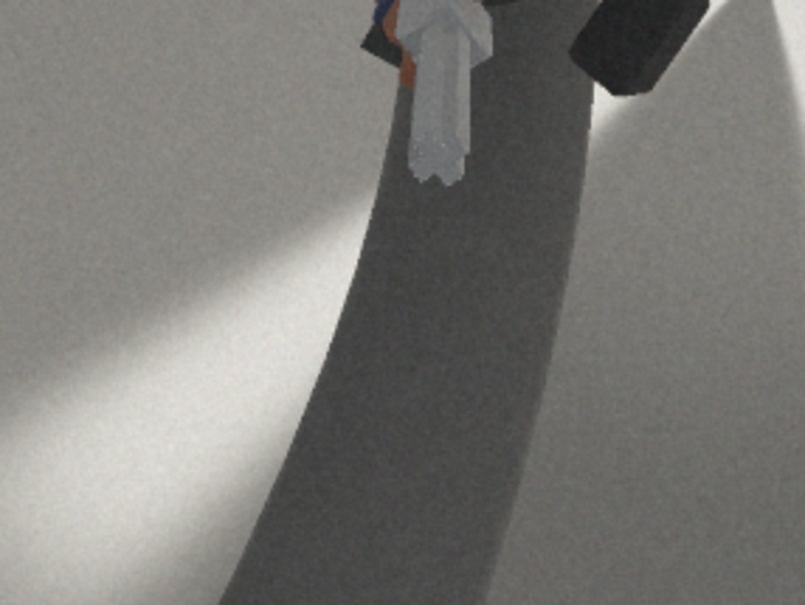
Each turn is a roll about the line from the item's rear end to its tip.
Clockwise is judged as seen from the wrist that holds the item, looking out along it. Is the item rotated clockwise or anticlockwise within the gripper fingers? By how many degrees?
anticlockwise, 26 degrees
